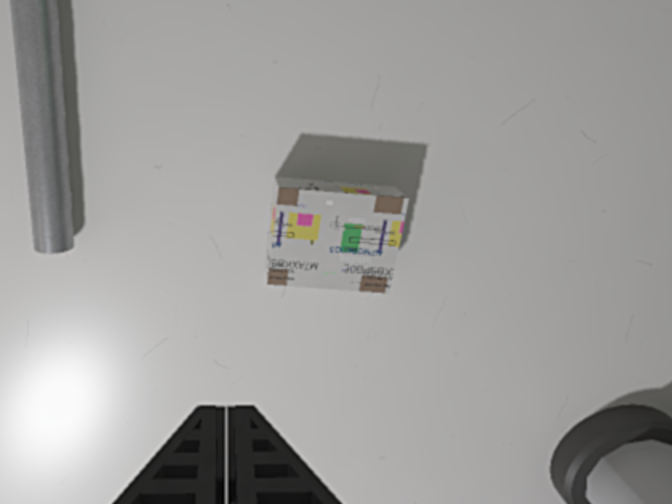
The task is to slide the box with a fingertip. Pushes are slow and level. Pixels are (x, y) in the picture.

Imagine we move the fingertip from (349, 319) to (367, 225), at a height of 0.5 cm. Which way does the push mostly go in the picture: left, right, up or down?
up

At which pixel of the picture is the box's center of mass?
(331, 235)

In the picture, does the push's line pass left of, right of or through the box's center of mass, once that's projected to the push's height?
Right of it

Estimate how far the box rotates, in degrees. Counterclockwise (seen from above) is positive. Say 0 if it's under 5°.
27
